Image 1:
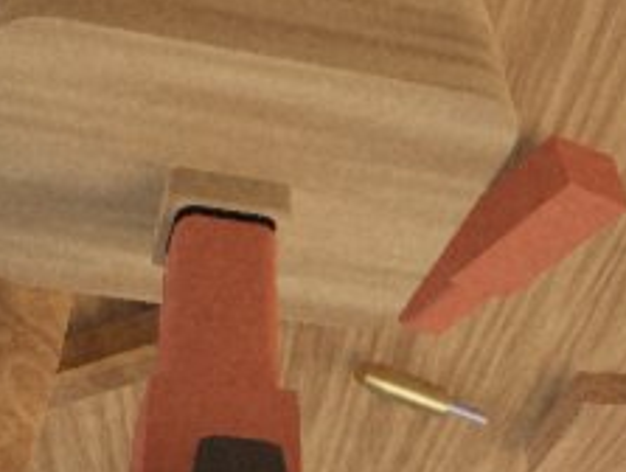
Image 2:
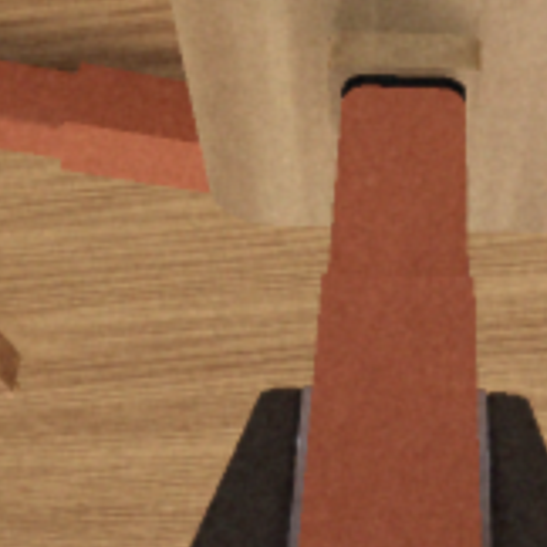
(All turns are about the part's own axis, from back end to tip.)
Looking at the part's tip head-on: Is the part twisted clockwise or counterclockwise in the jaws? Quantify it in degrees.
0.0°
